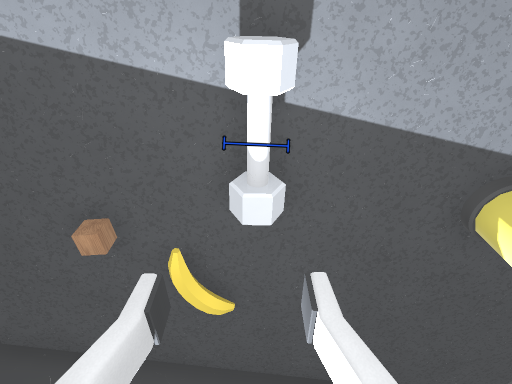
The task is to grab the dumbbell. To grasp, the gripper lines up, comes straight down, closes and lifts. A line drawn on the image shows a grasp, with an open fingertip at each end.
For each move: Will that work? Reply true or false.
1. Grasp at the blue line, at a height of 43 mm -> false
